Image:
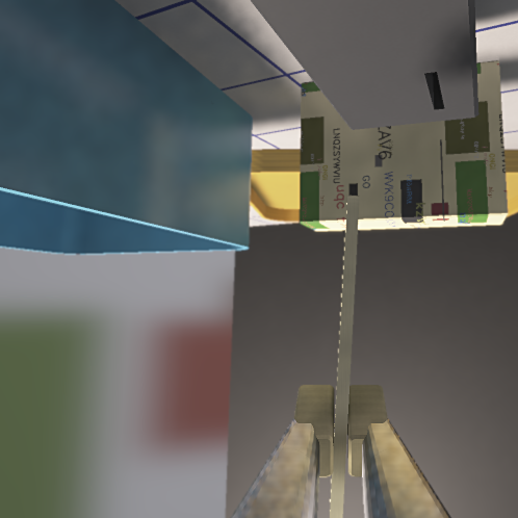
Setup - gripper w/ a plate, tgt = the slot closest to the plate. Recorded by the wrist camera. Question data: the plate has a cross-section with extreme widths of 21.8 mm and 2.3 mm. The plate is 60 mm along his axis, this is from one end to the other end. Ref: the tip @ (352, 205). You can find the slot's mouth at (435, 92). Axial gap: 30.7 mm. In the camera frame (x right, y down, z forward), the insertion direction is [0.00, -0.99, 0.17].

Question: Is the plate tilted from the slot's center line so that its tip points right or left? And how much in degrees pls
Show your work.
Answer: Tip at (352, 205)
50 mm back along its center line: (339, 447)
If it were straight, that would be at (353, 449)
The difference has a component of 14.4 px left
At about 4.93 px/mm, that's 14.4 / 4.93 = 2.9 mm
Its back end leans asin(2.9 / 50) = 3° that way, so its tip points right
So: right, 3°
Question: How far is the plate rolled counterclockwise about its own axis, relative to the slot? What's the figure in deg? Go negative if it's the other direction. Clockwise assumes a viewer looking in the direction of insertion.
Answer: -16
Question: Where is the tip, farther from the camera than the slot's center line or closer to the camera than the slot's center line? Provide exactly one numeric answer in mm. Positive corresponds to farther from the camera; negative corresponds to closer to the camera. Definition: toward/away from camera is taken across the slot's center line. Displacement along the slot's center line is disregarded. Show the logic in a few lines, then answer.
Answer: Tip at (352, 205), slot at (435, 92)
Gap along the axis ≈ 30.7 mm
Pushed straight in, it lands at (351, 73)
Its miss has a component of 23.2 px closer to the camera
Scale that way ≈ 1.85 px/mm
Offset = 23.2 / 1.85 = 12.5 mm
So: -12.5
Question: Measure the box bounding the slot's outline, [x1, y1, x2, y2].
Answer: [424, 71, 444, 109]
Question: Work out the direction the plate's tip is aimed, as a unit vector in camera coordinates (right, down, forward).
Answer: [0.06, -0.99, 0.15]
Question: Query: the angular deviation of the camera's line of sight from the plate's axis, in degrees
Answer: 80°
